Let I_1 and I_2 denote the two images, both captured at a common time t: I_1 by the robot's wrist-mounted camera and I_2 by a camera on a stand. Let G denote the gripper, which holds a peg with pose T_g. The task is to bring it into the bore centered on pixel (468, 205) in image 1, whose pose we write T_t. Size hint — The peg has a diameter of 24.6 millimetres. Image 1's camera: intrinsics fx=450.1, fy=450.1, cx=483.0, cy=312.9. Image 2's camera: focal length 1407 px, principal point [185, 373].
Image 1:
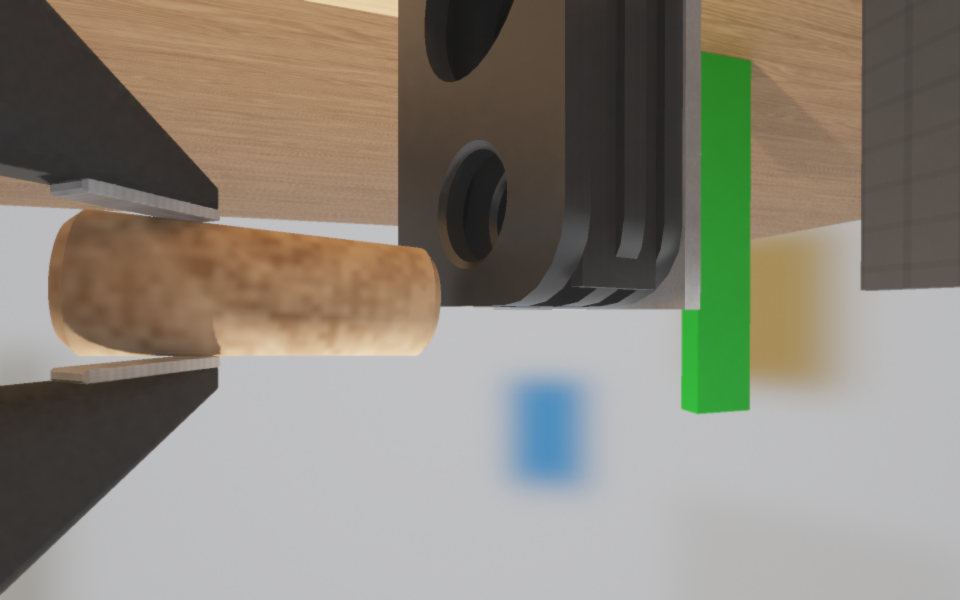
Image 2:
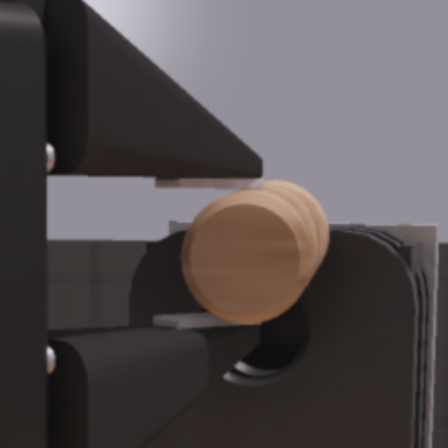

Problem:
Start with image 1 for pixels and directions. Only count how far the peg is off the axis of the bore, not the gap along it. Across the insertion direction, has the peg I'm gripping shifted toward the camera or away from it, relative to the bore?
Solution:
It has shifted away from the camera.
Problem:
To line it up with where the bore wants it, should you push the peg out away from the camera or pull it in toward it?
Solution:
Pull in
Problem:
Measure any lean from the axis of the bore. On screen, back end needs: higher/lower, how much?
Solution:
Lower, 2°
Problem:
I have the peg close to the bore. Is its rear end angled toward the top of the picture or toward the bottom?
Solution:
Top
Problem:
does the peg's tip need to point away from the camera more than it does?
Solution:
yes
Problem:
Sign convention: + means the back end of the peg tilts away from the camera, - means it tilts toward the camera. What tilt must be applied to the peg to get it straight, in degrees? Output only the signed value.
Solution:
-7
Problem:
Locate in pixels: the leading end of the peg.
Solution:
[423, 302]
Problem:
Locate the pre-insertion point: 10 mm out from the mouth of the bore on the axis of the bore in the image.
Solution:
[429, 199]
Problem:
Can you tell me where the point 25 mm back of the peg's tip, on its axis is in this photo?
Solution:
[308, 295]
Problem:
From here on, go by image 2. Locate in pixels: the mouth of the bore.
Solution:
[251, 325]
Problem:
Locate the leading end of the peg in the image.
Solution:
[275, 234]
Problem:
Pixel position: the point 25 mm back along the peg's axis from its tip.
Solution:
[264, 243]
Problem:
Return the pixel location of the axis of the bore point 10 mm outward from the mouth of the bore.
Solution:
[241, 329]
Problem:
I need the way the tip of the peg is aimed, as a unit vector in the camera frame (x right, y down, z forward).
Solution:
[0.15, -0.17, 0.97]
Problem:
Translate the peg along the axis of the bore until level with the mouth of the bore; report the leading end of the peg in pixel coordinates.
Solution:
[282, 233]
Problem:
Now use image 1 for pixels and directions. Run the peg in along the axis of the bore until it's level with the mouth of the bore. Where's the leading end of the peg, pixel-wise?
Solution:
[452, 302]
